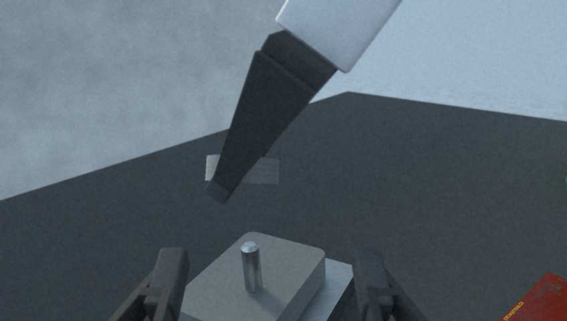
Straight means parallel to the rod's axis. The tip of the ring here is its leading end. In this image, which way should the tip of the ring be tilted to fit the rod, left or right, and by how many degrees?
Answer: Right, 9 degrees

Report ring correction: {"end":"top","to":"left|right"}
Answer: {"end":"top","to":"left"}

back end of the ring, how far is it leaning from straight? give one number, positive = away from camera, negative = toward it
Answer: +25°

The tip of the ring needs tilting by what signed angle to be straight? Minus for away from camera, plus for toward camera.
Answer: -25°

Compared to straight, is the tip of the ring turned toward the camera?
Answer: Yes
